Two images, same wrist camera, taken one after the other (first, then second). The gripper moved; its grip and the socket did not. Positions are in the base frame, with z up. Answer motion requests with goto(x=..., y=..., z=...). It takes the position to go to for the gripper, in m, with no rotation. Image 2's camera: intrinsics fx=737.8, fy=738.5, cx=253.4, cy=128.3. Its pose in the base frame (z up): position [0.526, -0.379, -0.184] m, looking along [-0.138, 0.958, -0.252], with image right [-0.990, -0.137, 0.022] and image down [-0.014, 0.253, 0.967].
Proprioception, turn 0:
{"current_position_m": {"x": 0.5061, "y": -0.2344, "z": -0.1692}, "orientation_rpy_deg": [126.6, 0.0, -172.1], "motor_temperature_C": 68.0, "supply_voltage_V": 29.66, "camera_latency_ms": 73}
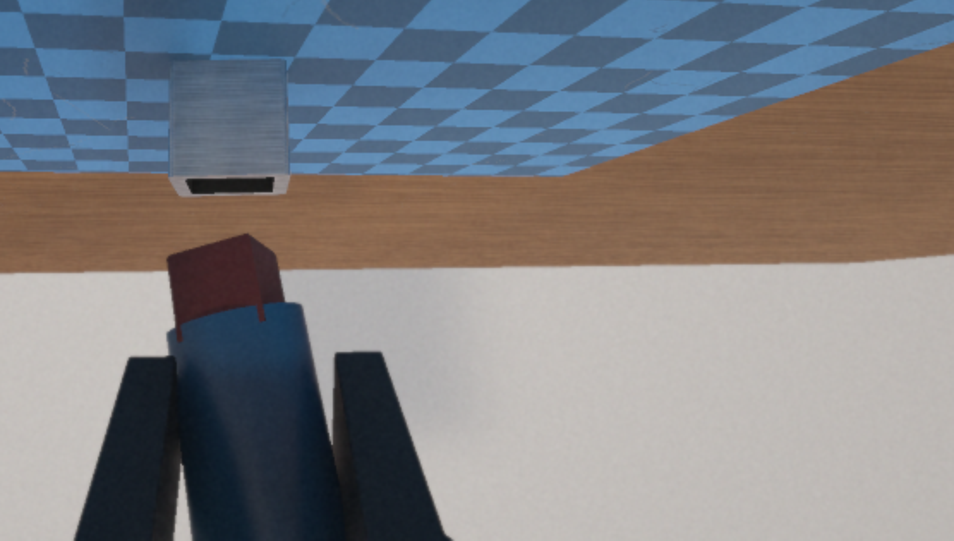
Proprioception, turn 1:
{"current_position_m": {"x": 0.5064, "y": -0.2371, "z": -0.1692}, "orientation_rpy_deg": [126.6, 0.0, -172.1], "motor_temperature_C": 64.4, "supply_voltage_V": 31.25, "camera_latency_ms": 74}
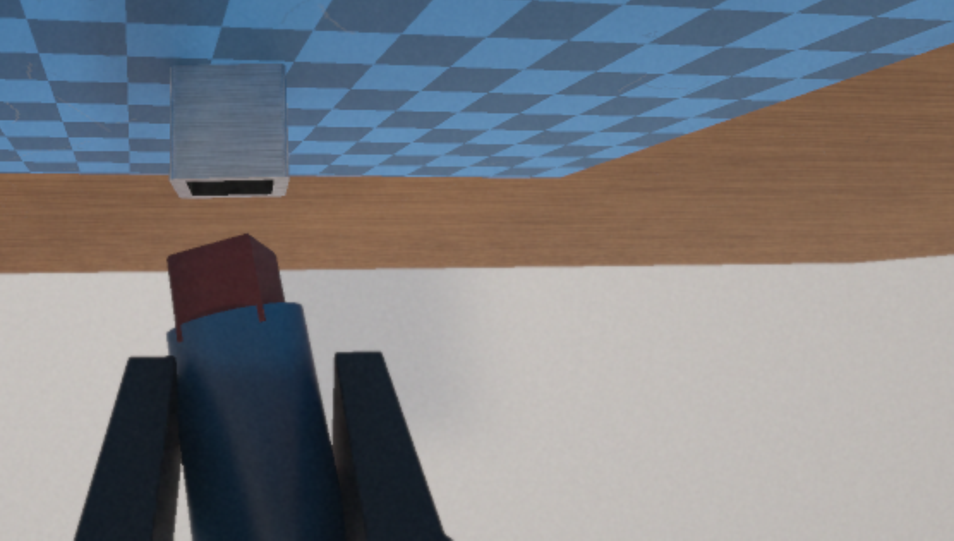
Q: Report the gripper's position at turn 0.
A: {"x": 0.5061, "y": -0.2344, "z": -0.1692}
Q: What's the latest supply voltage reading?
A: 31.25 V
